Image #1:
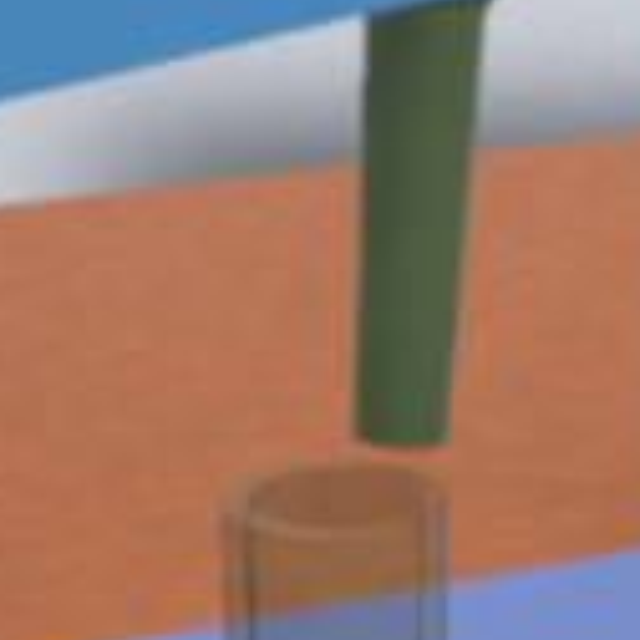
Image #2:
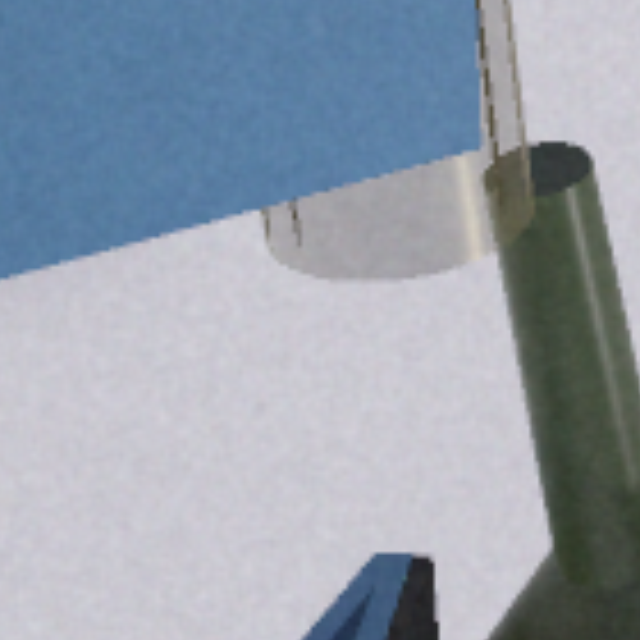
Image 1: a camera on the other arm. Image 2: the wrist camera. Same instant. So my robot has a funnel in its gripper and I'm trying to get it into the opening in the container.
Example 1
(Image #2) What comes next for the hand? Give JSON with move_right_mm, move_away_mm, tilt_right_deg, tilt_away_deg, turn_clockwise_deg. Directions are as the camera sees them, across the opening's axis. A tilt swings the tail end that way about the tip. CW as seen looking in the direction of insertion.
{"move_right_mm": -9.0, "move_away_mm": -7.2, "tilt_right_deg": -5, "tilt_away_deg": -5, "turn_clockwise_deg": 0}
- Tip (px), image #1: (399, 438)
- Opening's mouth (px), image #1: (333, 496)
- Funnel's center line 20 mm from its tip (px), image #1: (414, 183)
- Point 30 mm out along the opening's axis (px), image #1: (326, 89)
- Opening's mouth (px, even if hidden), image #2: (402, 220)
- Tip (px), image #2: (537, 169)
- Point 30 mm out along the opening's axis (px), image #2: (460, 607)
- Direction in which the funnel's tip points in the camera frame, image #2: [-0.10, -0.84, -0.53]
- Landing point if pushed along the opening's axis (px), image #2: (536, 157)
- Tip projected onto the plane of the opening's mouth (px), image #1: (399, 448)
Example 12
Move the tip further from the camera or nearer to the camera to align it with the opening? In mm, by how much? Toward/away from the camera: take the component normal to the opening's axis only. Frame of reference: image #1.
10.4 mm nearer
